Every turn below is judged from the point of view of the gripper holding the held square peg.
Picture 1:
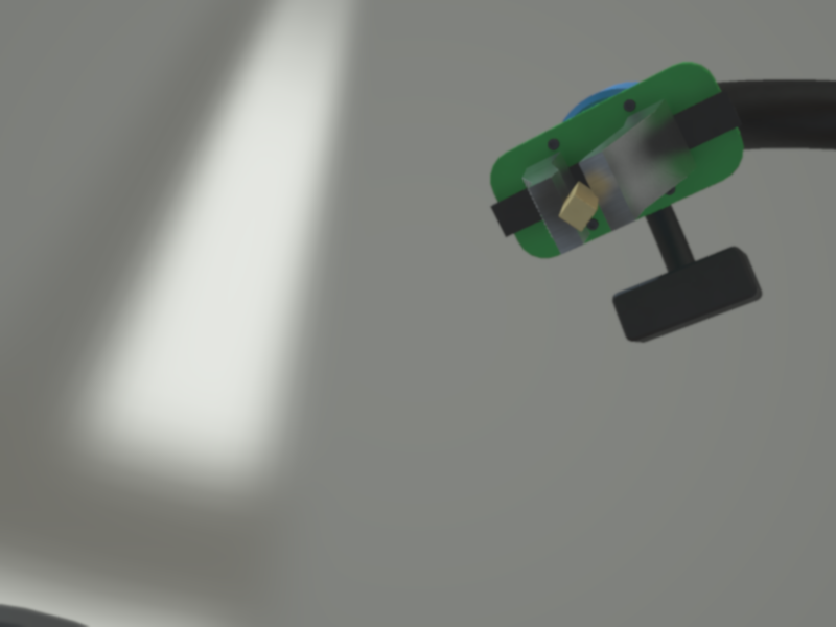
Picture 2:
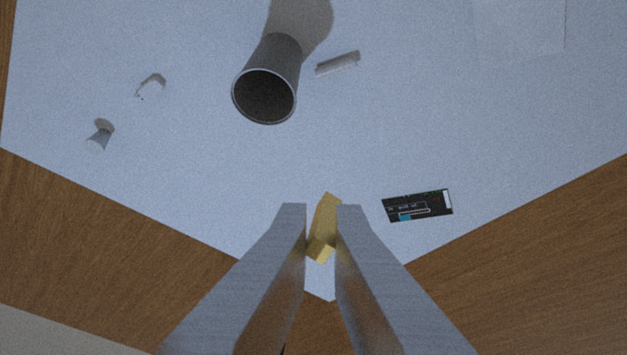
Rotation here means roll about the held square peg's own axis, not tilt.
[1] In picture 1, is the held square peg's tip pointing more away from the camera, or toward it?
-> Toward
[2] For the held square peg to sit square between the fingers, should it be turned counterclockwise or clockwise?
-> Counterclockwise
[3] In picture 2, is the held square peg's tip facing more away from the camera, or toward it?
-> Away
